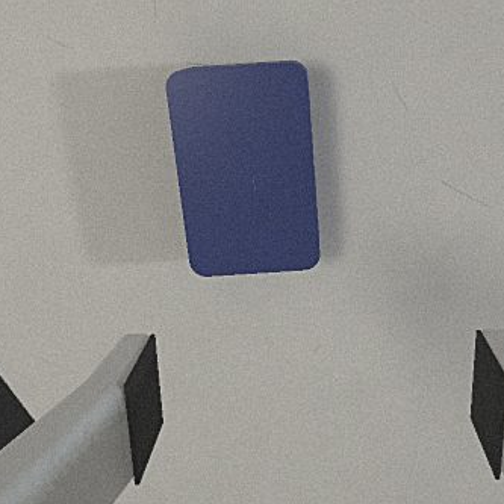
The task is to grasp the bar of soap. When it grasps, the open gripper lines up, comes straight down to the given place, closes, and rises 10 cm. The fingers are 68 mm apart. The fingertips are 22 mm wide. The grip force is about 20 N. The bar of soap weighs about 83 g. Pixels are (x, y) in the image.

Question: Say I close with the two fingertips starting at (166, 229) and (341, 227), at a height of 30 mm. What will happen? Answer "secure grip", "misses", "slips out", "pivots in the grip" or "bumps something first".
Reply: misses
